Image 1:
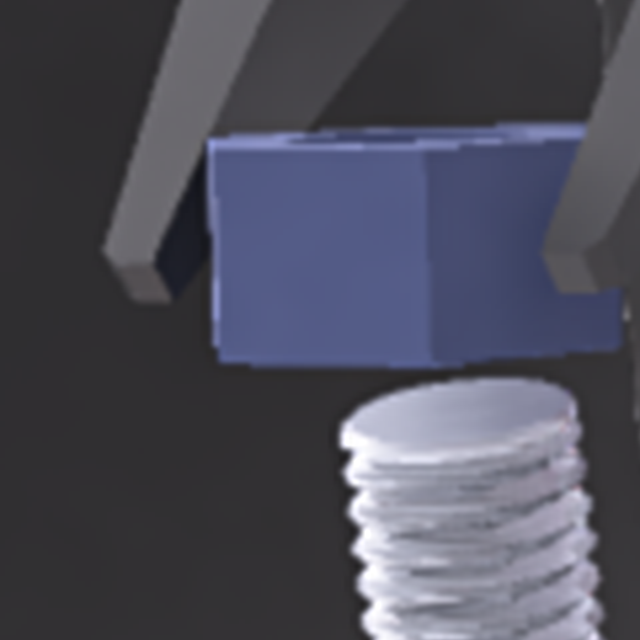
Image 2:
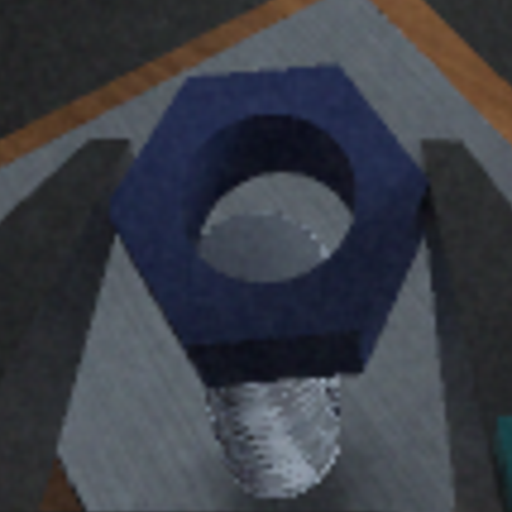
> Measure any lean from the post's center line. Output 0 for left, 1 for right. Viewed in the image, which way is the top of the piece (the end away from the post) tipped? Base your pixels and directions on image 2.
0
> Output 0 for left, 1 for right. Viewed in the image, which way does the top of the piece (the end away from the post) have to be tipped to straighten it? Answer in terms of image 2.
1
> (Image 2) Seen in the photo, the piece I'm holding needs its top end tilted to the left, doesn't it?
No
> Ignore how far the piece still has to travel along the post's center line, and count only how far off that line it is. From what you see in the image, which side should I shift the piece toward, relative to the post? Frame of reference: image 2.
The left
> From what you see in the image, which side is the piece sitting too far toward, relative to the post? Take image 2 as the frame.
The right
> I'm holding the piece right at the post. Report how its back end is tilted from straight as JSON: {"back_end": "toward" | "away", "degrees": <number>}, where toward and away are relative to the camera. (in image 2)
{"back_end": "toward", "degrees": 10}
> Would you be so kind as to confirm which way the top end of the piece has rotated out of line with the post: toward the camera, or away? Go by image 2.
Toward
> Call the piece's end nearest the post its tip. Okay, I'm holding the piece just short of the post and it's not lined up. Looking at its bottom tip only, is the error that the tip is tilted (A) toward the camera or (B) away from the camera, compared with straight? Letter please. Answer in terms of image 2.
B
